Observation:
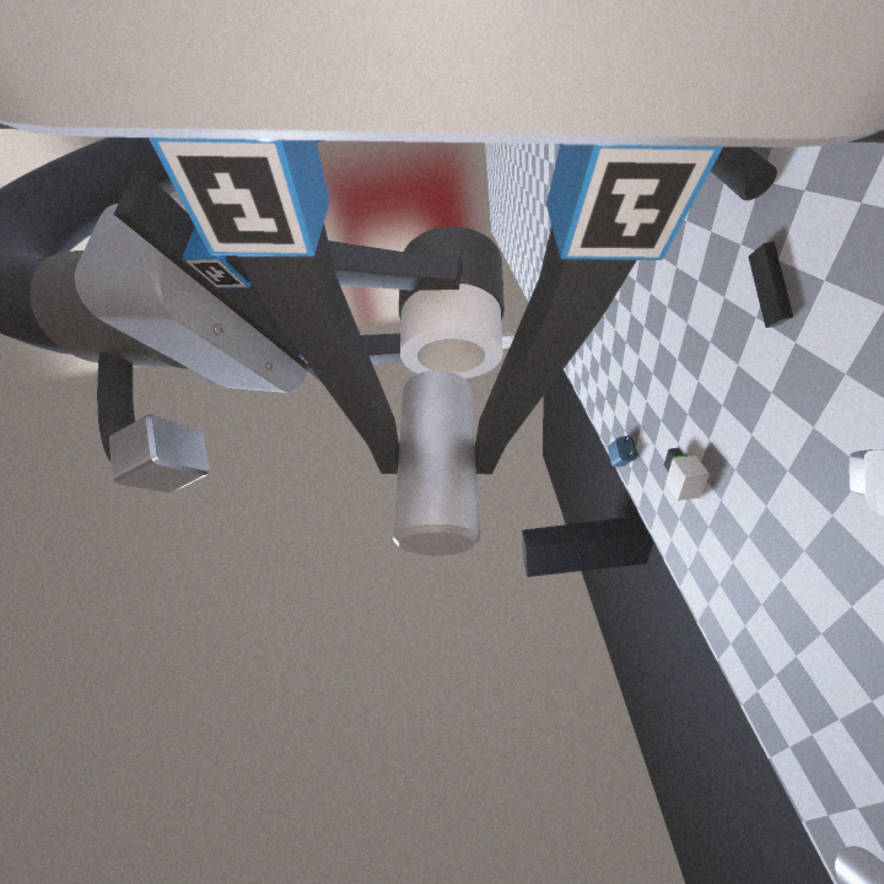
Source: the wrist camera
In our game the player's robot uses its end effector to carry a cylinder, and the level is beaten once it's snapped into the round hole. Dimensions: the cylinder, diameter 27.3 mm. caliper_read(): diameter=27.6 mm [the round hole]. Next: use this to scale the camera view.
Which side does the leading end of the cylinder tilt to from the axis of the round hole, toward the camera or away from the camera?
away
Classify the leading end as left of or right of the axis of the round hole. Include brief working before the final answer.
Leading end at (437, 390), round hole at (451, 357)
Gap along the axis ≈ 14.0 mm
Pushed straight in, it lands at (437, 359)
Its miss has a component of 13.6 px left
Scale that way ≈ 2.46 px/mm
Offset = 13.6 / 2.46 = 5.5 mm
So: left
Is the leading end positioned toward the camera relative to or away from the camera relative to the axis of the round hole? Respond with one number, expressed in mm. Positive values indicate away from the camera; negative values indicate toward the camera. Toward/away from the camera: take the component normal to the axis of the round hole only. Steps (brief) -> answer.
Leading end at (437, 390), round hole at (451, 357)
Gap along the axis ≈ 14.0 mm
Pushed straight in, it lands at (437, 359)
Its miss has a component of 1.9 px away from the camera
Scale that way ≈ 1.22 px/mm
Offset = 1.9 / 1.22 = 1.6 mm
So: 1.6
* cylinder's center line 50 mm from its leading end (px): (436, 508)
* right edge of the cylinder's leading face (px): (467, 390)
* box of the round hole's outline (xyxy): [417, 338, 485, 372]
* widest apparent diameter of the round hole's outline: 68 px
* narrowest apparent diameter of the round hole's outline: 34 px
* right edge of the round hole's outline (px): (485, 357)
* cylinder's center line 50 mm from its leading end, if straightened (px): (436, 518)
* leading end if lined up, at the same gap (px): (451, 388)
